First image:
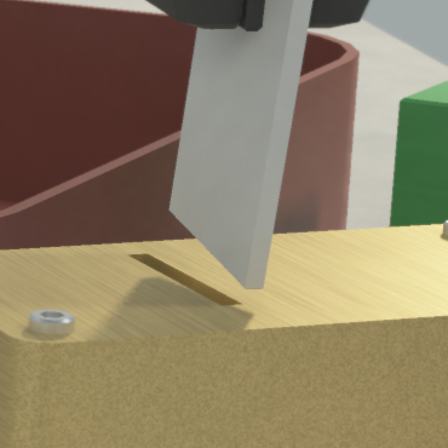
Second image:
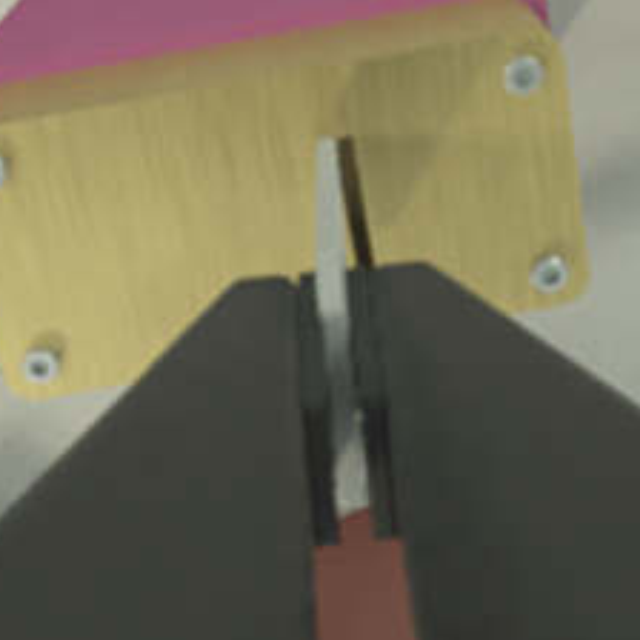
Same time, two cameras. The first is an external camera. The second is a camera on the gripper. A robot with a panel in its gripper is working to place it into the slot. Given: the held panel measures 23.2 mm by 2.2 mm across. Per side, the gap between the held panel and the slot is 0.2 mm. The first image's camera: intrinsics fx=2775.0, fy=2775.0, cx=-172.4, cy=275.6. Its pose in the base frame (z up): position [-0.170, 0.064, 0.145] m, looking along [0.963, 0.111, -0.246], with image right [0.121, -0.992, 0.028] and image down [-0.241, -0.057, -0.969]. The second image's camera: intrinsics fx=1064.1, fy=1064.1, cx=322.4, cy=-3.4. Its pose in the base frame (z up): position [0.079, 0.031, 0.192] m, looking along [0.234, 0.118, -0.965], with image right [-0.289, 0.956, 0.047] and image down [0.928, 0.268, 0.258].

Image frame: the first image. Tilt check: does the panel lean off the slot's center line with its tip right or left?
Left
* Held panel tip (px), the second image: x=334, y=229

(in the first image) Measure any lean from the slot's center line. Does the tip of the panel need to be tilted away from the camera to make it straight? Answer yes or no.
no

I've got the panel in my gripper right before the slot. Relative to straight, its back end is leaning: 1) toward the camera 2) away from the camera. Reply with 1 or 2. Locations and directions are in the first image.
1
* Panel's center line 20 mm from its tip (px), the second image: x=336, y=291
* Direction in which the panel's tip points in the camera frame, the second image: [0.00, -0.11, 0.99]
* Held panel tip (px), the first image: x=214, y=249
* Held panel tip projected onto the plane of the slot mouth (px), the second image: x=332, y=216

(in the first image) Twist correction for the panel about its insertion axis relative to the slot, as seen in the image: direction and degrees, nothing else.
counterclockwise 5°

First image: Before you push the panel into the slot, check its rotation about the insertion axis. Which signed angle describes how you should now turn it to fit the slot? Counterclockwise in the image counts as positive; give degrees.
+5°
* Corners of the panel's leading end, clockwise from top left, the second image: x=317, y=139, x=334, y=137, x=351, y=317, x=333, y=318
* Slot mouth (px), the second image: x=357, y=221
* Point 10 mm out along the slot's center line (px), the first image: x=188, y=192
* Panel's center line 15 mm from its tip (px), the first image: x=234, y=123
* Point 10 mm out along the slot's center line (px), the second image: x=363, y=260
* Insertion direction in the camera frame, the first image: [-0.03, 0.97, 0.25]
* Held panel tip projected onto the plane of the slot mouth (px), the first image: x=212, y=280
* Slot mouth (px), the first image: x=183, y=278

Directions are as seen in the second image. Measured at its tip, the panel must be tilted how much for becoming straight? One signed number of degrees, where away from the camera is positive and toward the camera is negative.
-9°

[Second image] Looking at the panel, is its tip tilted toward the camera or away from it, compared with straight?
away
